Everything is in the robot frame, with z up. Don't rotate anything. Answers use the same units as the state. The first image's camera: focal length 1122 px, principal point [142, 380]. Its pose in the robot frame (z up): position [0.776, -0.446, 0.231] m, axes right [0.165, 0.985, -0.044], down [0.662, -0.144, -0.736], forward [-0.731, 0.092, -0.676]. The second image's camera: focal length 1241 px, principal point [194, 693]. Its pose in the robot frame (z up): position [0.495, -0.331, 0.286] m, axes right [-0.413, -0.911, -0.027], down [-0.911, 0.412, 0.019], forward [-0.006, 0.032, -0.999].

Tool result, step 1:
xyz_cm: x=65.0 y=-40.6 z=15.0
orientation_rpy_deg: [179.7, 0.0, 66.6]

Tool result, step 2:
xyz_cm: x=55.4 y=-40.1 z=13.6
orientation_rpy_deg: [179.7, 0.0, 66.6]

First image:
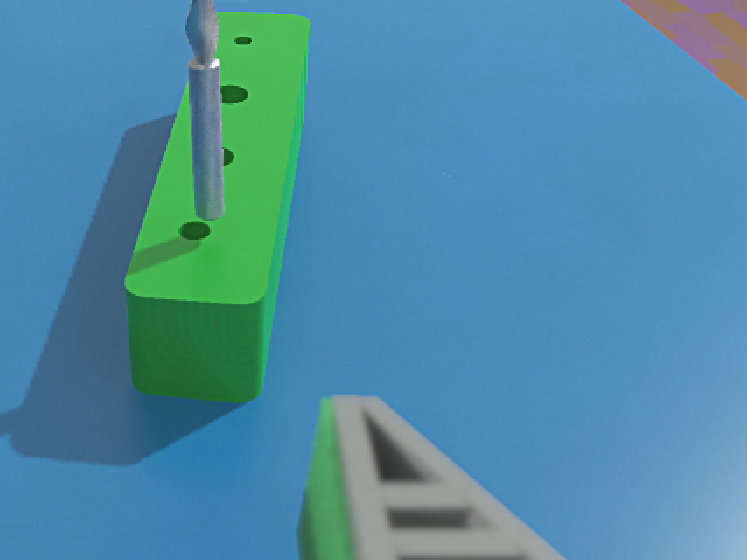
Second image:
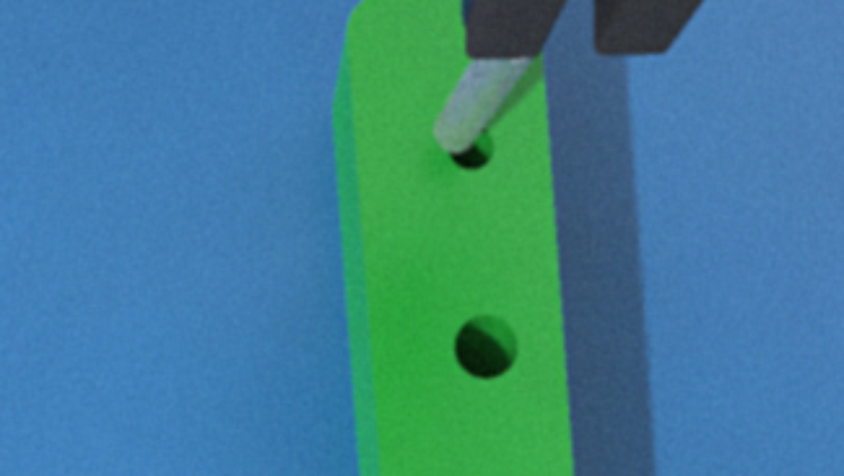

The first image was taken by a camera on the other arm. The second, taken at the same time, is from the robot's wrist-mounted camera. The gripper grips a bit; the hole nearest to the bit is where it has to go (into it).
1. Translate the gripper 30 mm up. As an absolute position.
x=55.4 y=-40.1 z=16.6
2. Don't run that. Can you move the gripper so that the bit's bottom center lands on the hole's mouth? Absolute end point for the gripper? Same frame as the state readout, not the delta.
x=55.2 y=-40.4 z=13.1
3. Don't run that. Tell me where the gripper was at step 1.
x=65.0 y=-40.6 z=15.0
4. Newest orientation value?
[179.7, 0.0, 66.6]
